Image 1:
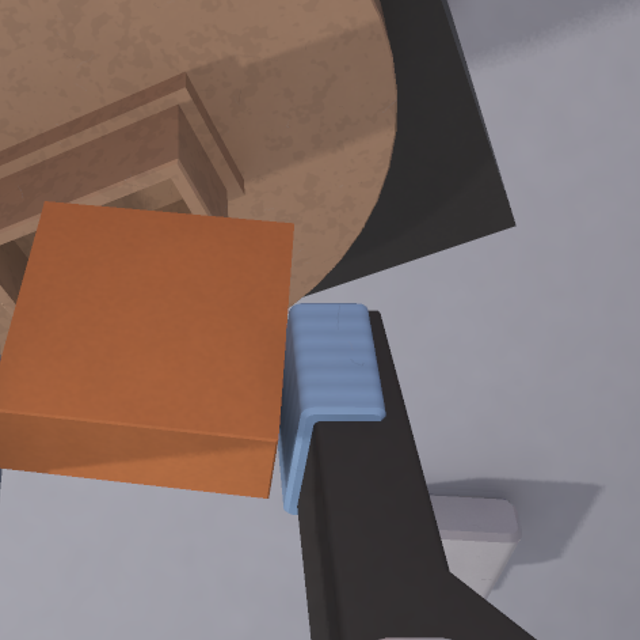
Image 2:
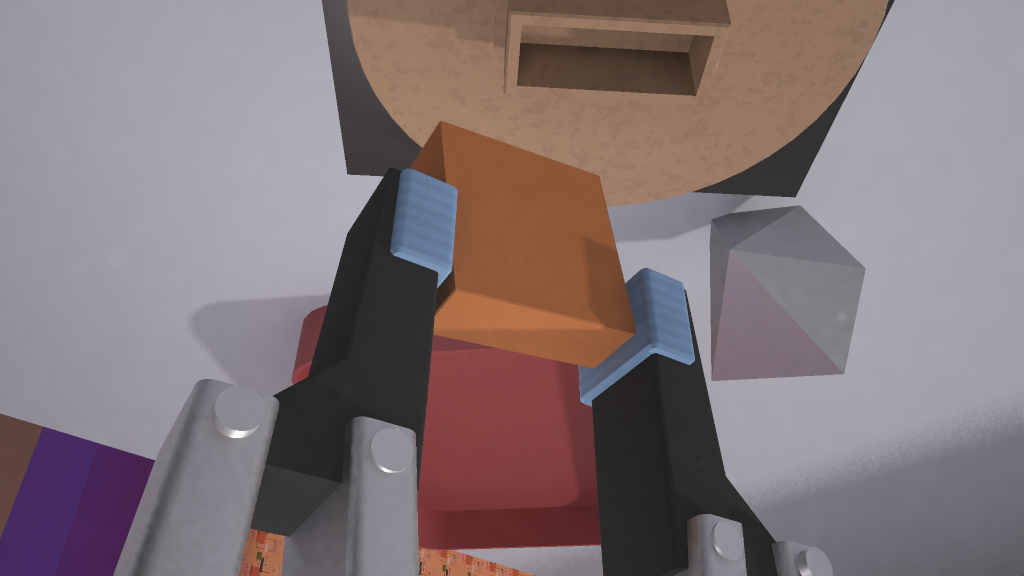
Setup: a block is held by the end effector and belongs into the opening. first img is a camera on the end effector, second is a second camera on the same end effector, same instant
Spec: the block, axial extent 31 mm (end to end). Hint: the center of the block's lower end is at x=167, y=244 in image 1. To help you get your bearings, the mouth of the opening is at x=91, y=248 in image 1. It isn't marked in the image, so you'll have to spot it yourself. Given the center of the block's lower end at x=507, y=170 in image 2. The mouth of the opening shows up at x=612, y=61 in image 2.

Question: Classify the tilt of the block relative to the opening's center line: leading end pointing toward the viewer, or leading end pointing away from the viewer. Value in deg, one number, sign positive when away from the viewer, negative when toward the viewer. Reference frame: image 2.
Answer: -1
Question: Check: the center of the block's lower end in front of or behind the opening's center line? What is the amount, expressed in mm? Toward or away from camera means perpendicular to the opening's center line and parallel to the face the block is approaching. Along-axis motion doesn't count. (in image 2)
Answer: Behind, 7.0 mm
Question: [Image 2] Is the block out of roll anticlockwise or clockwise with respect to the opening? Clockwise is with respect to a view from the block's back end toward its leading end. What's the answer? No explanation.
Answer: Clockwise
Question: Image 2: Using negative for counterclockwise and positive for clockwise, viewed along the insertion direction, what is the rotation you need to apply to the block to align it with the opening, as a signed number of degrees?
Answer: -27°
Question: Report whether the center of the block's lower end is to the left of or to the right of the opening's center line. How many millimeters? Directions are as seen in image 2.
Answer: Left, 17.8 mm
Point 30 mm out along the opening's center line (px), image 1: x=78, y=409
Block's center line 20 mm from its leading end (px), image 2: x=521, y=268
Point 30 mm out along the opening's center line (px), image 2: x=624, y=196
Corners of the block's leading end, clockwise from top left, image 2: x=440, y=119, x=599, y=174, x=563, y=214, x=410, y=165
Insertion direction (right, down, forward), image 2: [0.01, -0.81, 0.59]
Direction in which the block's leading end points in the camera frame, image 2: [-0.11, -0.81, 0.58]
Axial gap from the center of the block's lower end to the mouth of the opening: 17.1 mm
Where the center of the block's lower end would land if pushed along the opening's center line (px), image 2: x=508, y=99
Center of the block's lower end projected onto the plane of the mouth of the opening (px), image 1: x=168, y=157
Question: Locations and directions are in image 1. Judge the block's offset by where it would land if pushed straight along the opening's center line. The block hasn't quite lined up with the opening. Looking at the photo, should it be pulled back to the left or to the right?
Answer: It should be pulled back to the left.
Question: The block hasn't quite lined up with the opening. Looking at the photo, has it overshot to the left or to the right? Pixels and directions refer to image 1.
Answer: It has overshot to the right.
